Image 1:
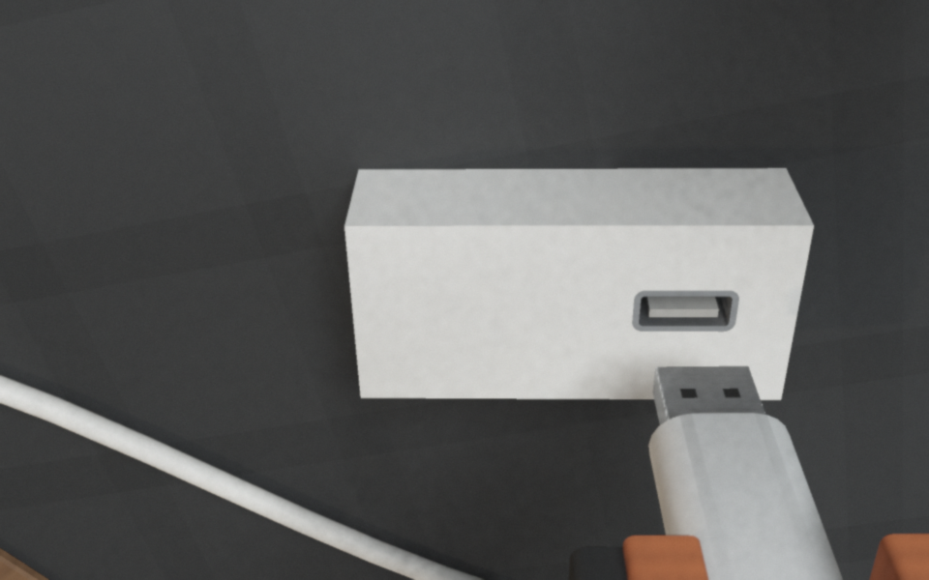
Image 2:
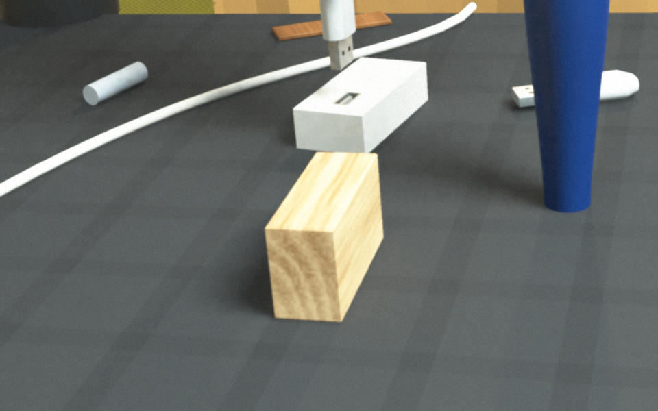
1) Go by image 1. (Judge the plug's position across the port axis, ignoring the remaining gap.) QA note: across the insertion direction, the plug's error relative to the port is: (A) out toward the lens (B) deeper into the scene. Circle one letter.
B
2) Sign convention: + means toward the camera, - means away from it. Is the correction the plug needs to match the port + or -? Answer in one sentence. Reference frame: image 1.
The correction is +.
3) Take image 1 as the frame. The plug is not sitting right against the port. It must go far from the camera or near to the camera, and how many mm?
Near to the camera, by 0.9 mm.
